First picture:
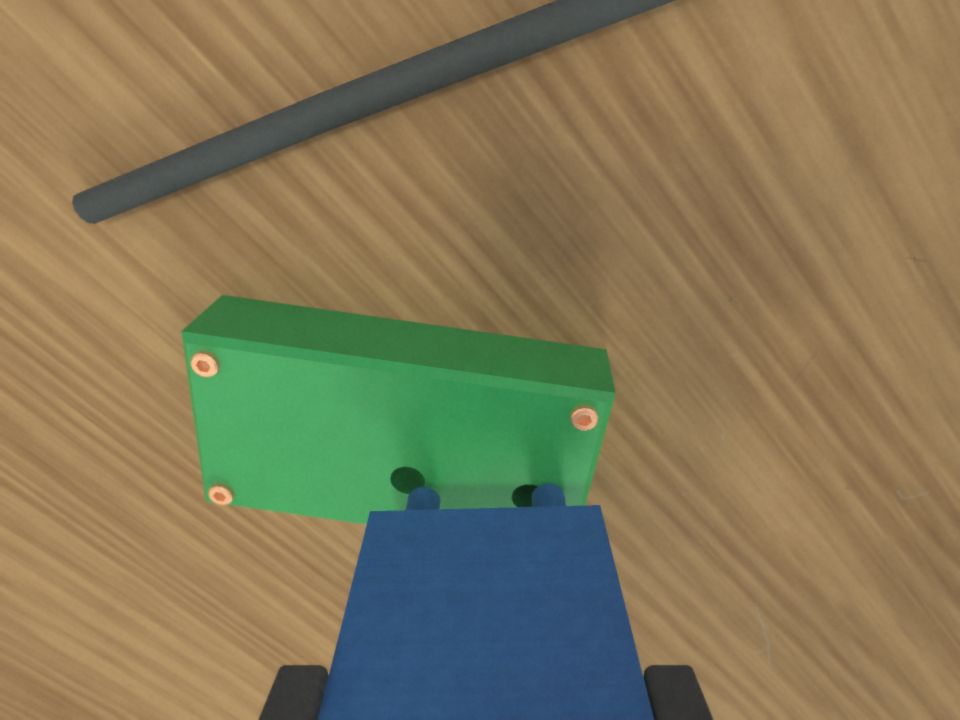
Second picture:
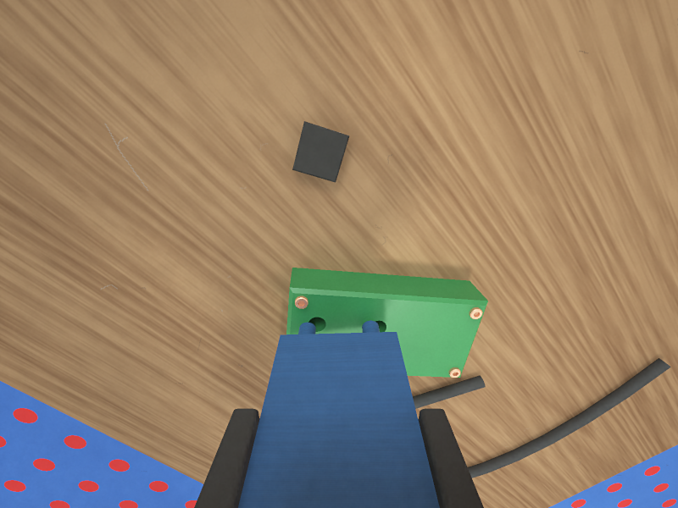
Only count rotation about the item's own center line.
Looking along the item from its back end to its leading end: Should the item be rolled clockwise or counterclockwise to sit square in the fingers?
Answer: Clockwise

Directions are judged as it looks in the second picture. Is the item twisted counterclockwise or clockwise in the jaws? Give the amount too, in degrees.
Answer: 2 degrees counterclockwise

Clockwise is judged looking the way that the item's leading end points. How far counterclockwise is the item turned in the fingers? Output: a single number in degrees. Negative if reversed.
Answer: 2

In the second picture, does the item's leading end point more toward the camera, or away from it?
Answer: Away

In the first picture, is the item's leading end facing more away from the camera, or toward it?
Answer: Away

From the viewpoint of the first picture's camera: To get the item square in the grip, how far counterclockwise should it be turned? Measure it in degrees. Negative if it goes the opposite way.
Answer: -2
